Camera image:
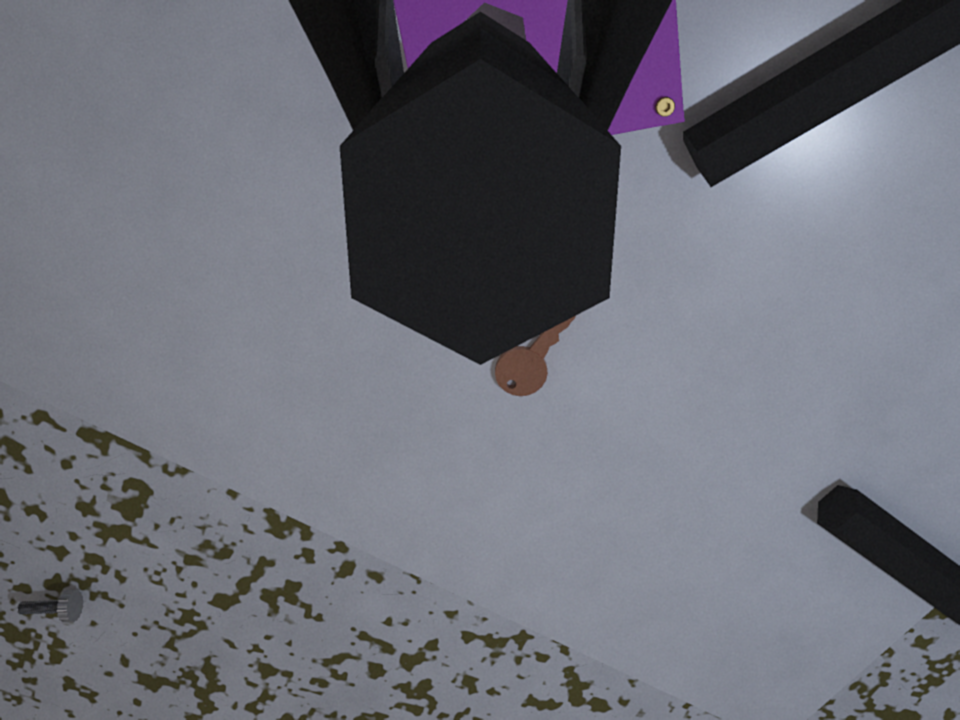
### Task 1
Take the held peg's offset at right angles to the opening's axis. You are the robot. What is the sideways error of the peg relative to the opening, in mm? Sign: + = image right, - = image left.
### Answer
-3.2 mm
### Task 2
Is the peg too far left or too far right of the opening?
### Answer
left
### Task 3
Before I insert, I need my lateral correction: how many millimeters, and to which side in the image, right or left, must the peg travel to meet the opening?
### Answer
3.2 mm, right
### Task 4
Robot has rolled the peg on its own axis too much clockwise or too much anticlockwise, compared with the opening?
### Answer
clockwise
